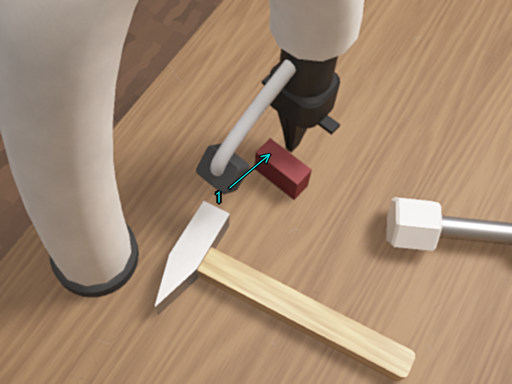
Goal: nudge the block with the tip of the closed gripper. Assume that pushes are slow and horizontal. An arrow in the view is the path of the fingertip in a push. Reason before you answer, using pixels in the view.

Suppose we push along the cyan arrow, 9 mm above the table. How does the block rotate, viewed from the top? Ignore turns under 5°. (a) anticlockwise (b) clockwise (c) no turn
Center of mass: (282, 169)
Path: (229, 188) to (269, 154)
Looking along the push, its line passes 27 mm left of the center of mass.
Pushing on the left turns it clockwise.
Answer: b
